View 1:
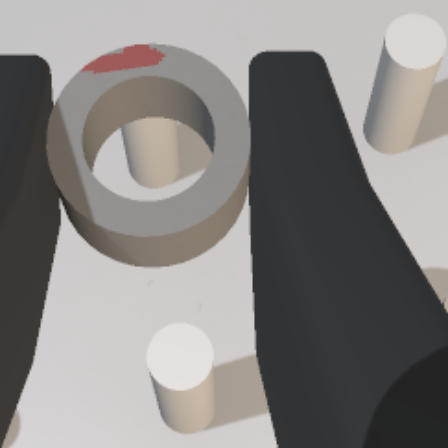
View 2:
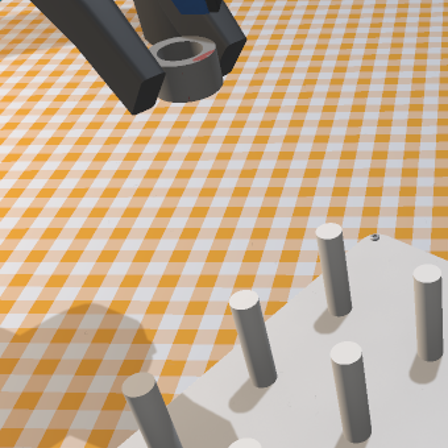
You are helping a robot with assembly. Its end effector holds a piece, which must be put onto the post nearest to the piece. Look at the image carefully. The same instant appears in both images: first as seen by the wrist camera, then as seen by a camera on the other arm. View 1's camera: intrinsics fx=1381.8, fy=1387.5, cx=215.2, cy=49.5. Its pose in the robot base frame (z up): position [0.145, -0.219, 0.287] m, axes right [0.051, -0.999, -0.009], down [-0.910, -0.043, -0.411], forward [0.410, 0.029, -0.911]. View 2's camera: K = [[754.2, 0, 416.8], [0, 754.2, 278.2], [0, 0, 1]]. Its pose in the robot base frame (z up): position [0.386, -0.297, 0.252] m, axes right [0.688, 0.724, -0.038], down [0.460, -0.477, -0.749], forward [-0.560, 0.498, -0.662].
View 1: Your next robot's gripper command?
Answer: Shift the piece 0.8 mm toward the bottom of the picture. Then push it straight on.
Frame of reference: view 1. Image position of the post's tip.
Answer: (180, 356)
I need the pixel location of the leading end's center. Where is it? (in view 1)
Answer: (154, 175)
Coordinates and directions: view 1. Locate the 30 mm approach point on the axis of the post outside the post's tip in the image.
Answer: (173, 311)
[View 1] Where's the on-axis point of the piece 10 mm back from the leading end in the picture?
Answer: (149, 141)
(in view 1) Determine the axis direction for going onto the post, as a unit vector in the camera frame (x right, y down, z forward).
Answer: [0.01, 0.41, 0.91]
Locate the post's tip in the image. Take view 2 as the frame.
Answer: (243, 299)
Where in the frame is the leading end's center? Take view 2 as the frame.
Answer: (189, 86)
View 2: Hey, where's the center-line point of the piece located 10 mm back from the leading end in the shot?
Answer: (181, 54)
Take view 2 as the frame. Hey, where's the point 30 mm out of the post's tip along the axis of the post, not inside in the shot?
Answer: (226, 235)
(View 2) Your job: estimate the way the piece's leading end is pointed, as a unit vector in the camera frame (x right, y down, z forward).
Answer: [0.04, 0.75, 0.66]
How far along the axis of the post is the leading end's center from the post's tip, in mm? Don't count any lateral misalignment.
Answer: 85.2 mm
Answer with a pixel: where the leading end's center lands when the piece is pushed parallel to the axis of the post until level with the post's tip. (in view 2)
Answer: (244, 300)
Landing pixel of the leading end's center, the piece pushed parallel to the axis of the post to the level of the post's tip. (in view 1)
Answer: (180, 351)
